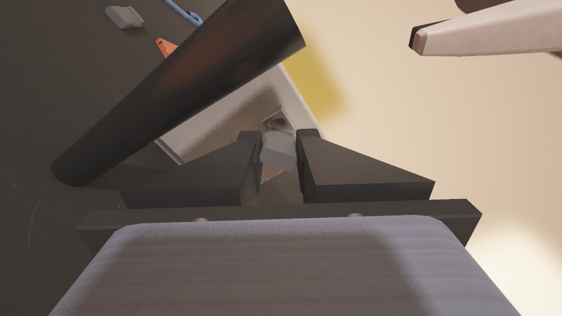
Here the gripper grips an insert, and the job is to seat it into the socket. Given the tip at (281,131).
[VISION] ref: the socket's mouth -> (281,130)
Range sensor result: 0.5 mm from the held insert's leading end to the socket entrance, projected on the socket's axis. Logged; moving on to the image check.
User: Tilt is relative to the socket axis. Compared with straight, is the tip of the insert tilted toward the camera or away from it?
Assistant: The tip is tilted 4° away from the camera.

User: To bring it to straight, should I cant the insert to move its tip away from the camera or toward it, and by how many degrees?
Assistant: Tip toward the camera, 4°

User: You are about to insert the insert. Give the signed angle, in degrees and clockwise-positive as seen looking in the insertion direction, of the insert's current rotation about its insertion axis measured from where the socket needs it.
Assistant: -37°

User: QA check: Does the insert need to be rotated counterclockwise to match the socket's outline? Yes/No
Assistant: No
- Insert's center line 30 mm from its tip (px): (278,155)
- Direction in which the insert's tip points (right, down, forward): [0.03, -0.43, 0.90]
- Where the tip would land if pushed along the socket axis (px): (281,130)
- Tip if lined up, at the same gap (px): (281,131)
